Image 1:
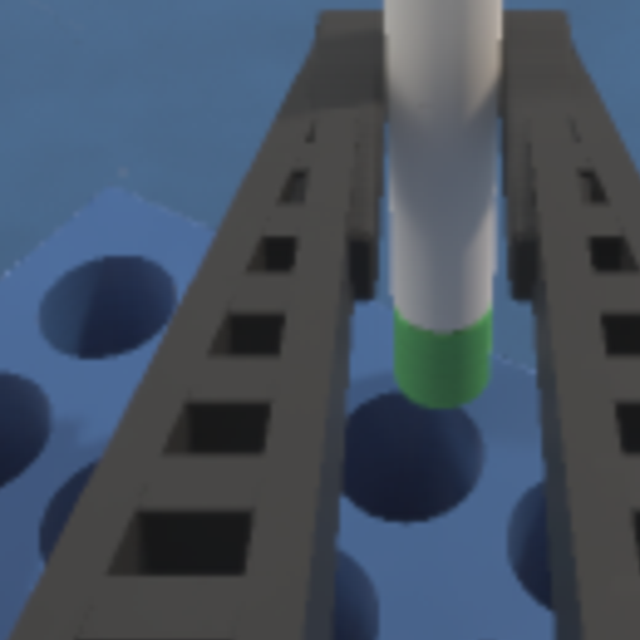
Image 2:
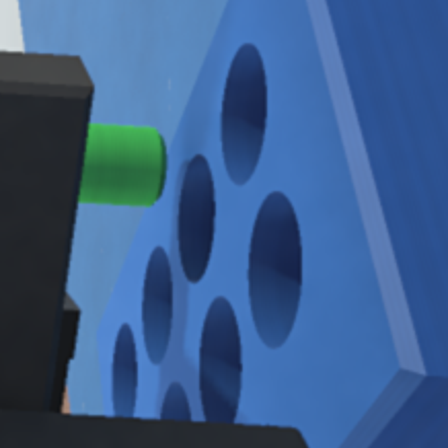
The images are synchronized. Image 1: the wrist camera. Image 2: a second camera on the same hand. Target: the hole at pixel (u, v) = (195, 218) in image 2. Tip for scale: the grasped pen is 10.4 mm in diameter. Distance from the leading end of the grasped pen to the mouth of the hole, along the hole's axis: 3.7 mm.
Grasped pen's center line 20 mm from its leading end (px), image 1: [442, 241]
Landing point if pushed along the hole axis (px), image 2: [187, 169]
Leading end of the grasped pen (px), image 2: [158, 167]
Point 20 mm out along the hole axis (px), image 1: [404, 320]
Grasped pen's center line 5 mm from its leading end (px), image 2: [120, 165]
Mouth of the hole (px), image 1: [407, 453]
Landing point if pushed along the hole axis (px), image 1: [442, 398]
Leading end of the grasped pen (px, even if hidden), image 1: [442, 375]
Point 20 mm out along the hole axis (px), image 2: [37, 208]
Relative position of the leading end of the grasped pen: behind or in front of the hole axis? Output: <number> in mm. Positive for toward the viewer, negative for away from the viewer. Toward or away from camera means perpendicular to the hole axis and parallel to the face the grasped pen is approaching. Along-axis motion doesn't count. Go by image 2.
-5.0
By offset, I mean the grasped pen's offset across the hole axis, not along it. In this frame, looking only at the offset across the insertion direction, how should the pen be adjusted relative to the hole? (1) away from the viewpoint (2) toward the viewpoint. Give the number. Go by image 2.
2
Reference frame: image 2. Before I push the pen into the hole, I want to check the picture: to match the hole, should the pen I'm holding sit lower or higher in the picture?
lower
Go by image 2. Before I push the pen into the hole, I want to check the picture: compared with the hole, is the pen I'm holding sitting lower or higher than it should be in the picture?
higher
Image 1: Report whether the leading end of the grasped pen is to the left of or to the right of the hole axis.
Right
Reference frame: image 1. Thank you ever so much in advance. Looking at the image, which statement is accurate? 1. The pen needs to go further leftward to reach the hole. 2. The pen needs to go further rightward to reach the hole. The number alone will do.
1
